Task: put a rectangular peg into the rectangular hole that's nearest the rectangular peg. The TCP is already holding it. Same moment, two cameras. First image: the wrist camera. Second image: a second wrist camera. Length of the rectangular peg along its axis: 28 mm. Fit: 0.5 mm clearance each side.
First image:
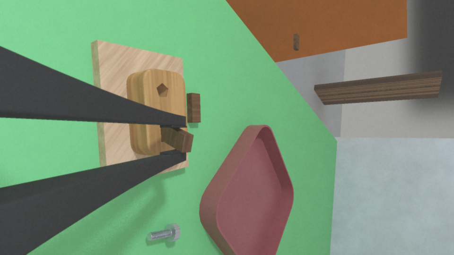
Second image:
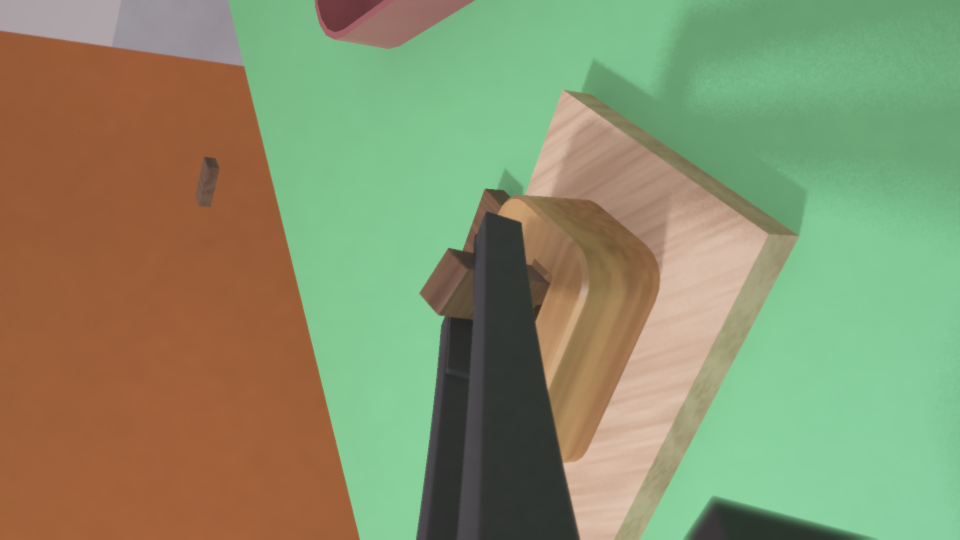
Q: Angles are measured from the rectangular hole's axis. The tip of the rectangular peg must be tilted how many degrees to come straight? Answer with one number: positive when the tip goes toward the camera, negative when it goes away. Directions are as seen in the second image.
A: +18°
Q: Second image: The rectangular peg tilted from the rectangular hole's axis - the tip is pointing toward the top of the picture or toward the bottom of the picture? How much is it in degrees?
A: 6° down
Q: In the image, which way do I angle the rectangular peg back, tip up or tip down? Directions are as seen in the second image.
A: Tip up
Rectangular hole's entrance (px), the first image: [165, 132]
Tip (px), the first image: [166, 132]
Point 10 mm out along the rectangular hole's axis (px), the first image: [174, 132]
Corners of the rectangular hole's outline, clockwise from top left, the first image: [160, 124], [169, 123], [170, 140], [161, 142]
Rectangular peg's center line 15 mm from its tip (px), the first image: [177, 138]
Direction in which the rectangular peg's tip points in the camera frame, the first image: [-0.65, -0.25, 0.72]
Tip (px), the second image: [527, 295]
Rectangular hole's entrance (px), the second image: [534, 291]
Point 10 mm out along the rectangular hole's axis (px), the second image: [496, 291]
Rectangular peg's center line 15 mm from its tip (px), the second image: [484, 288]
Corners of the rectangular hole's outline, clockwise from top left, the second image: [534, 257], [553, 277], [534, 324], [516, 304]
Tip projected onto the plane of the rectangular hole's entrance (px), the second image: [535, 295]
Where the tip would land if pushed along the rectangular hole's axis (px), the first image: [164, 132]
